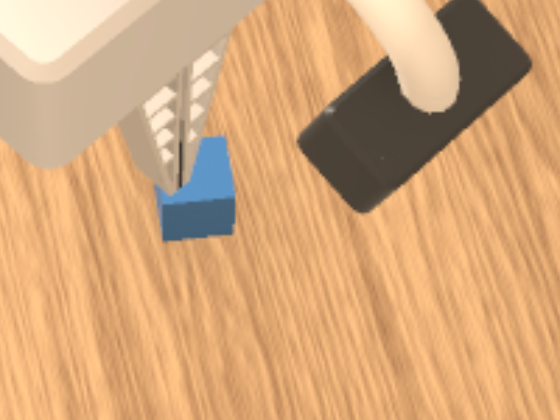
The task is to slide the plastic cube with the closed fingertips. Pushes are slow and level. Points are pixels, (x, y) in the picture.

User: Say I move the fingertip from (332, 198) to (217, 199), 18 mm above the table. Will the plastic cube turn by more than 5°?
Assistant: Yes
